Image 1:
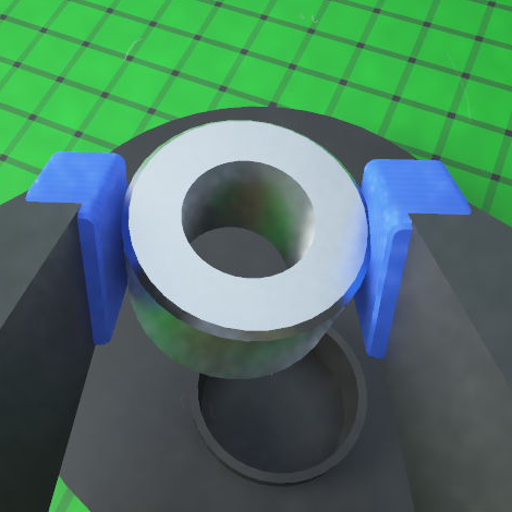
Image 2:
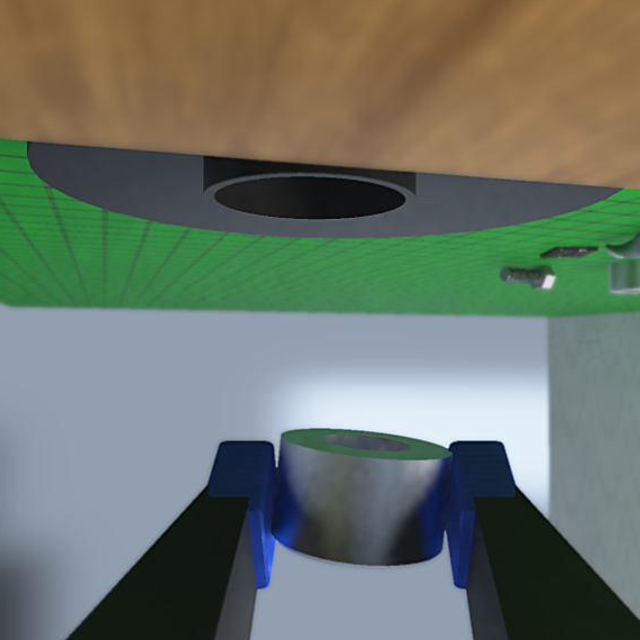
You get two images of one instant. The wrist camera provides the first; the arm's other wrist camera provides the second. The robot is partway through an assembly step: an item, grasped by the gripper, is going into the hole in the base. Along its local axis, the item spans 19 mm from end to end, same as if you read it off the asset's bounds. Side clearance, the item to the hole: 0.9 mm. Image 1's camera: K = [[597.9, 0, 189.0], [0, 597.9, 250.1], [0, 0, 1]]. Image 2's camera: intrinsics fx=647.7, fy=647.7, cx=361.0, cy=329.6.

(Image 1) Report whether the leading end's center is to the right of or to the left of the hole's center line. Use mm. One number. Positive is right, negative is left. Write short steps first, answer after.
Leading end at (232, 275), hole at (277, 389)
Gap along the axis ≈ 45.7 mm
Pushed straight in, it lands at (231, 357)
Its miss has a component of 49.5 px left
Scale that way ≈ 4.49 px/mm
Offset = 49.5 / 4.49 = 11.0 mm
=> -11.0
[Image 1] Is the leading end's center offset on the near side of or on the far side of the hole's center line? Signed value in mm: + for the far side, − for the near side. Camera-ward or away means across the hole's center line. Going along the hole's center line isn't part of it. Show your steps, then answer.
Image 1: leading end at (232, 275), hole at (277, 389)
Image 2: leading end at (366, 442), hole at (311, 200)
Let g be the gap along the axis, d the offset away from image 1's camera, and s the offset to the right in image 1
s ≈ -11.0 mm
In image 1 it looks 14.7 mm out along the axis: 0.25 g + 0.96 d + 0.16 s = 14.7
In image 2 it looks 45.9 mm out along the axis: 0.98 g + 0.22 d - 0.01 s = 45.9
Solving: g = 45.5 mm, d = 5.3 mm
=> 5.3
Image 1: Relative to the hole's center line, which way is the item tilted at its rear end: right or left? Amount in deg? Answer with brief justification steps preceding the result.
Leading end at (232, 275)
10 mm back along its center line: (240, 247)
If it were straight, that would be at (233, 247)
The difference has a component of 6.9 px right
At about 6.91 px/mm, that's 6.9 / 6.91 = 1.0 mm
Its rear end leans asin(1.0 / 10) = 6° that way, so its leading end points left
=> 6° right
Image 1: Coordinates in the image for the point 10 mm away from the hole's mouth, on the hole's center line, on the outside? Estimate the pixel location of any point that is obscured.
(280, 377)
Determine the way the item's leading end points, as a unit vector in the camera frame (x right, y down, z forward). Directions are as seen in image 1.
[-0.04, 0.45, 0.89]
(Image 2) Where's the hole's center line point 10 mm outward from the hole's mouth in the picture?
(310, 254)
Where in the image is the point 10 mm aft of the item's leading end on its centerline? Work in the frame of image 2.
(361, 493)
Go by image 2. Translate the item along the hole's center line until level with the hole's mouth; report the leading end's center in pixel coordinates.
(366, 208)
